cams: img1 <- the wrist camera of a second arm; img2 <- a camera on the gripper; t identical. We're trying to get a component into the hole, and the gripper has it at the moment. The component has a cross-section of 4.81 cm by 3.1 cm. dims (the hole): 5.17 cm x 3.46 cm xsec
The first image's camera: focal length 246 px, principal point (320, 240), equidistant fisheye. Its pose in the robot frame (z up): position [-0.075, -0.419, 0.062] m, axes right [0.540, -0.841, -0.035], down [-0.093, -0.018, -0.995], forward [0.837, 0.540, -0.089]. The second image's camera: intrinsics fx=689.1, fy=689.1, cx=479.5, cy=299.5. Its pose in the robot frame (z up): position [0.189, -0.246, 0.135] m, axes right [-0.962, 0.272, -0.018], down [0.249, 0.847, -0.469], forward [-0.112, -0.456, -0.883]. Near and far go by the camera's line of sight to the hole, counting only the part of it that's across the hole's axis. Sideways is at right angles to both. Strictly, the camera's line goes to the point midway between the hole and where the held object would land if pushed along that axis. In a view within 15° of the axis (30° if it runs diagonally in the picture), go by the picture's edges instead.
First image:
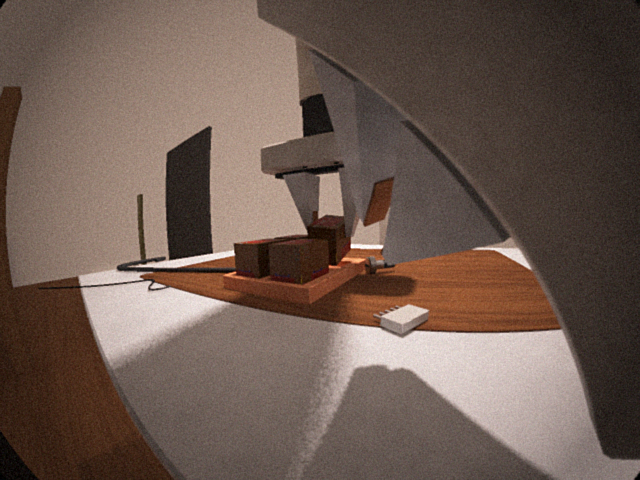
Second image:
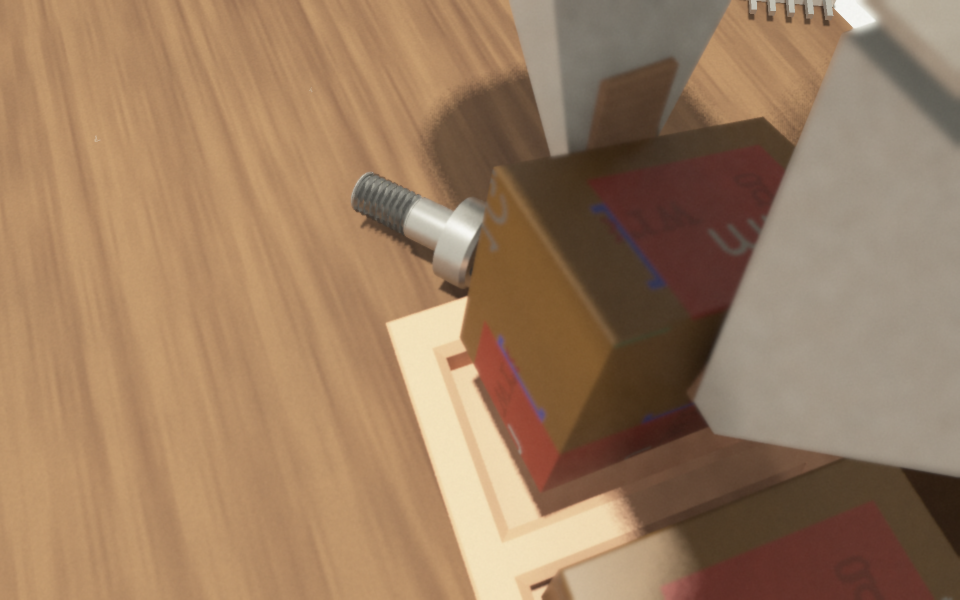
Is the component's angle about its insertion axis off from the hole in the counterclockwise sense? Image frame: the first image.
Yes.
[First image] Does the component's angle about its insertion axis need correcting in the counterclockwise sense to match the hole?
No.
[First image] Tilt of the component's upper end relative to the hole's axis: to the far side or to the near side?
Near side
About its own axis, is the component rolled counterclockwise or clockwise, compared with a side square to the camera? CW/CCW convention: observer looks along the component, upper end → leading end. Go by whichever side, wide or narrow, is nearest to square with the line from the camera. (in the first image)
Clockwise
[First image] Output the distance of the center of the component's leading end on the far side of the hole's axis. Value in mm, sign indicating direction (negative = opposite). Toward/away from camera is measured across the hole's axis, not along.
-1.0
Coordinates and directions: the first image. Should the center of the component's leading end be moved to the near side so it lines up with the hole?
No
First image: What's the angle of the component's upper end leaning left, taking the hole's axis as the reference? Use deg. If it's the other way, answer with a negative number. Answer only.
-1.5
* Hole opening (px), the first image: (331, 262)
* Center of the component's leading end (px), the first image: (330, 255)
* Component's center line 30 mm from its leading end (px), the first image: (330, 229)
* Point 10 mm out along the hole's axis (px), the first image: (331, 254)
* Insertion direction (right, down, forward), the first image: [0.04, 1.00, 0.09]
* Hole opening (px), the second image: (604, 389)
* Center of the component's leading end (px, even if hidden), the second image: (617, 370)
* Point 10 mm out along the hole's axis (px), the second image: (612, 369)
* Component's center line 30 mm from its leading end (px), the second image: (678, 254)
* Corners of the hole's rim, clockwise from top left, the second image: (445, 353), (684, 273), (773, 427), (508, 527)
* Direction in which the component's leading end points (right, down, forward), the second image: [-0.14, 0.63, 0.76]
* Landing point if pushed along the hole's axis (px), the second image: (610, 387)
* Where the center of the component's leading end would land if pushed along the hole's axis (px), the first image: (331, 263)
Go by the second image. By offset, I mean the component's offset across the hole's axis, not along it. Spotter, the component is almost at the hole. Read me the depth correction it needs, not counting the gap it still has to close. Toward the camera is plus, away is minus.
+0.8 mm
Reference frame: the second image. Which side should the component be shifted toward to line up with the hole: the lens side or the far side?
the lens side
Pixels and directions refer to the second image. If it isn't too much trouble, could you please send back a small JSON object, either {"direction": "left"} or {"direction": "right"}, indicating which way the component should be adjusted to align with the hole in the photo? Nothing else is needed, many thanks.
{"direction": "left"}
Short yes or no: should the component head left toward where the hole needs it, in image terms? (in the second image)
Yes
